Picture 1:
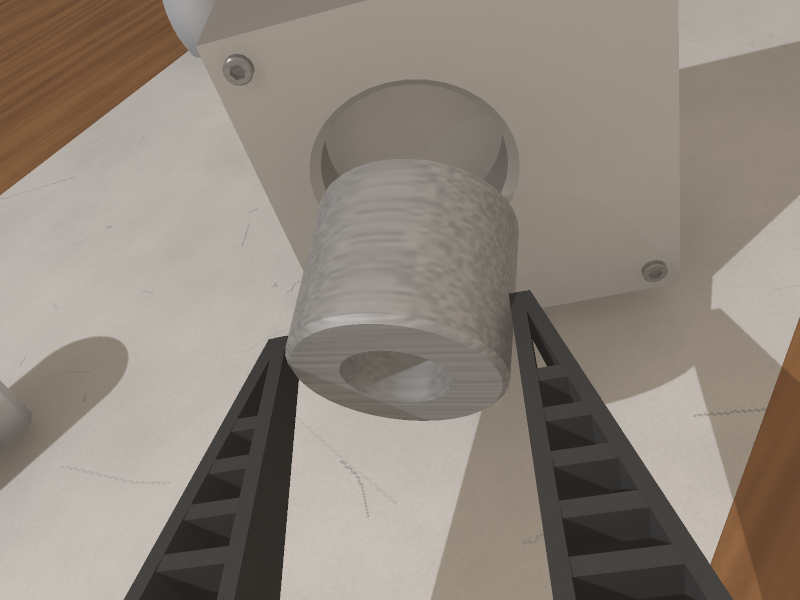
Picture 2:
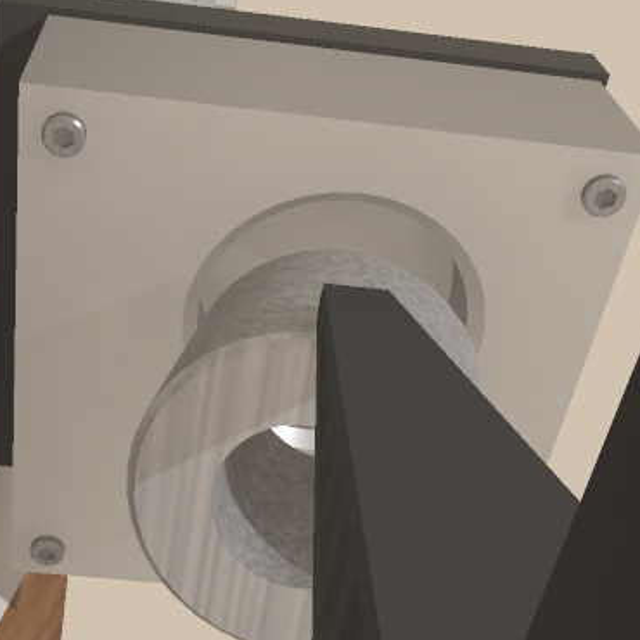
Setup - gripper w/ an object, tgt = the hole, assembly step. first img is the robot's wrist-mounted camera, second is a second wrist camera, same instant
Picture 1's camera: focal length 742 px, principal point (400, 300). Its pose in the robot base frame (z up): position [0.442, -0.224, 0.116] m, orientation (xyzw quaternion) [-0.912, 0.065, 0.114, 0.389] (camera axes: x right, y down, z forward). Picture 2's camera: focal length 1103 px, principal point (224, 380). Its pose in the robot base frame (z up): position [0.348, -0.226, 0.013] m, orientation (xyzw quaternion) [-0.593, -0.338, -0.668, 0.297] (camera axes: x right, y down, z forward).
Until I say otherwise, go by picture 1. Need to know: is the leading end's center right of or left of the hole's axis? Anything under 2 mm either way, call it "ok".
ok
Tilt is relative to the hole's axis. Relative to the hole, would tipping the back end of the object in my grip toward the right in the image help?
Yes
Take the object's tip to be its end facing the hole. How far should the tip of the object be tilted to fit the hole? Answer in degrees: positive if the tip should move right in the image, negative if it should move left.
-8°
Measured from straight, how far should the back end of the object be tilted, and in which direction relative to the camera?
14°, toward the camera
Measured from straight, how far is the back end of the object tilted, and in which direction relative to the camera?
14°, away from the camera
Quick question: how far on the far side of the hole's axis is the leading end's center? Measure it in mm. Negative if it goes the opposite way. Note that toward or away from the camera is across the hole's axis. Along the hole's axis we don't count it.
1
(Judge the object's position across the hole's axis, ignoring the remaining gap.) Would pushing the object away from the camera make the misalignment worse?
Yes
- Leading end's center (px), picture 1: (417, 227)
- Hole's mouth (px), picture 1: (414, 176)
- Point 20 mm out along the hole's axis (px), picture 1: (416, 242)
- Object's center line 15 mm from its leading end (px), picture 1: (407, 298)
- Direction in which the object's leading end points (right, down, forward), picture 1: [0.13, -0.84, 0.52]
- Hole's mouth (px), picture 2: (333, 331)
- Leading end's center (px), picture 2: (330, 391)
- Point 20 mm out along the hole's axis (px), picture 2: (346, 421)
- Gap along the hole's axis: 14 mm
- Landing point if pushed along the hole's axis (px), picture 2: (322, 330)
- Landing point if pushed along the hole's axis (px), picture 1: (416, 182)
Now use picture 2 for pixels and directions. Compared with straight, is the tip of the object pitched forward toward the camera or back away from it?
The tip is pitched back away from the camera.
